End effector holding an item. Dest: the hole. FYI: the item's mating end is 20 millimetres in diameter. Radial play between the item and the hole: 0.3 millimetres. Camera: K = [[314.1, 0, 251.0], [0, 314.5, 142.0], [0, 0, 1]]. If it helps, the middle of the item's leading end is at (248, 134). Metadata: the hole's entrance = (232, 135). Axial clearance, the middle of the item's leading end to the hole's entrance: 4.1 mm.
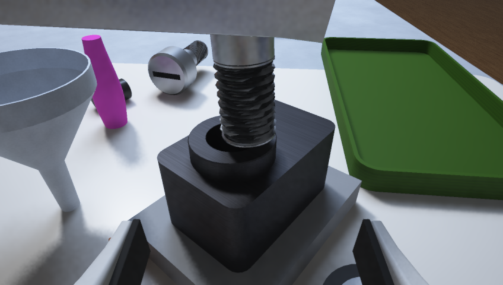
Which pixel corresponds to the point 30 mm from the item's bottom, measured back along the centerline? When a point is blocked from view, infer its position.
(243, 50)

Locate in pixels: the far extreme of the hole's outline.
(232, 121)

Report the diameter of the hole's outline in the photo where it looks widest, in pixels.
54 px

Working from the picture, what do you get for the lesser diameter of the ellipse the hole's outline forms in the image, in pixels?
30 px

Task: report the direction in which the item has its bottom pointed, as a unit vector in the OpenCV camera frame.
[0.05, 0.85, 0.53]

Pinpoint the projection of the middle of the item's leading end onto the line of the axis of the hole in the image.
(232, 126)

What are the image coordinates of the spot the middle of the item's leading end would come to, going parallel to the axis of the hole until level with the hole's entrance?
(248, 143)

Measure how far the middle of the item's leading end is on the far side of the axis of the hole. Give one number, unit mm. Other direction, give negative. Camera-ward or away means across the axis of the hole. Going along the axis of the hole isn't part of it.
-5.1

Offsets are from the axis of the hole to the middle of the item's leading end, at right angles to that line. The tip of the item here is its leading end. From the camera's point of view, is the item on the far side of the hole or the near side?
The near side

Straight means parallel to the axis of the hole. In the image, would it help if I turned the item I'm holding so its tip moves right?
No

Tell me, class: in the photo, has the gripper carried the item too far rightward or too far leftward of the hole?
It has carried it too far rightward.

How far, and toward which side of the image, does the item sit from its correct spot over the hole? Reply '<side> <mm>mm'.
right 6.1mm

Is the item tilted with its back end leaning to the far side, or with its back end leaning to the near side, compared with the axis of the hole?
Far side

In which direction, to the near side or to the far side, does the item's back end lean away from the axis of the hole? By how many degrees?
Far side, 4 deg
